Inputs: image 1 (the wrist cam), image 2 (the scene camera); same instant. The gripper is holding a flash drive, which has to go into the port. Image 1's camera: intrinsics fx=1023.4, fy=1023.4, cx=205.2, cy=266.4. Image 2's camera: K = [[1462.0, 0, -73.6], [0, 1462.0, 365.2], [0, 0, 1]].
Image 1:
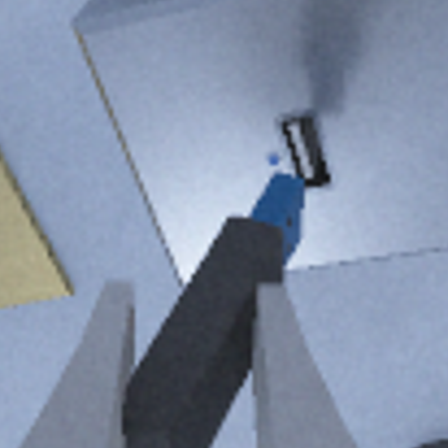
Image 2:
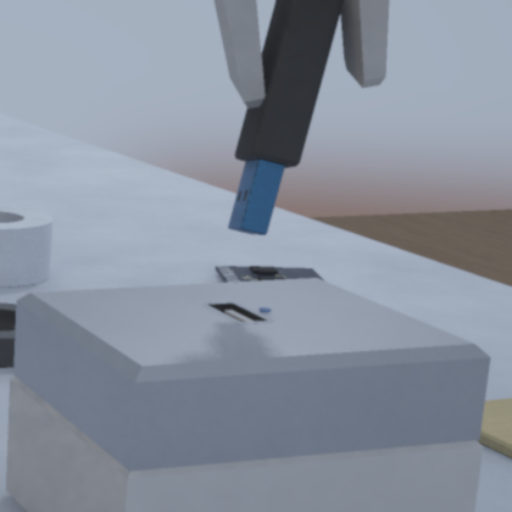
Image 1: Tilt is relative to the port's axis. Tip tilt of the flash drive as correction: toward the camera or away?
As correction, the tip should be tilted 13° away from the camera.
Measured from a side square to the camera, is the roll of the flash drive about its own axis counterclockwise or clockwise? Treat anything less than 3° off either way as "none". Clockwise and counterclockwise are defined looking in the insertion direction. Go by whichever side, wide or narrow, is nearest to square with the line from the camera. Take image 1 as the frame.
Counterclockwise
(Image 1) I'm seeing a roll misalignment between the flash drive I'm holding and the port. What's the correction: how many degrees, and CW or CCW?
19° CCW
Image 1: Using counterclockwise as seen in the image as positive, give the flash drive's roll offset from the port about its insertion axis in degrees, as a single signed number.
-19
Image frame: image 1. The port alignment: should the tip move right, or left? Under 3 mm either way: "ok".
ok
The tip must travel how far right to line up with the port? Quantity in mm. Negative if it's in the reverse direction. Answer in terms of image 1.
0.5
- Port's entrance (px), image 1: [306, 153]
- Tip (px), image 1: [289, 203]
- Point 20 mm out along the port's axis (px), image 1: [287, 224]
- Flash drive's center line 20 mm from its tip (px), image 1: [235, 300]
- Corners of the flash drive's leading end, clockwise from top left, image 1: [274, 169], [304, 177], [303, 236], [275, 229]
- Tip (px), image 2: [246, 232]
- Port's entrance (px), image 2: [236, 312]
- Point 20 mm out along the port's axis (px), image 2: [246, 196]
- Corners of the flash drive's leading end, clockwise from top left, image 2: [227, 228], [240, 229], [266, 235], [252, 234]
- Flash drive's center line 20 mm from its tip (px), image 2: [277, 115]
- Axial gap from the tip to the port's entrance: 13.9 mm
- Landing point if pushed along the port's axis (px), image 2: [239, 311]
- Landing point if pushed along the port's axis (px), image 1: [302, 155]
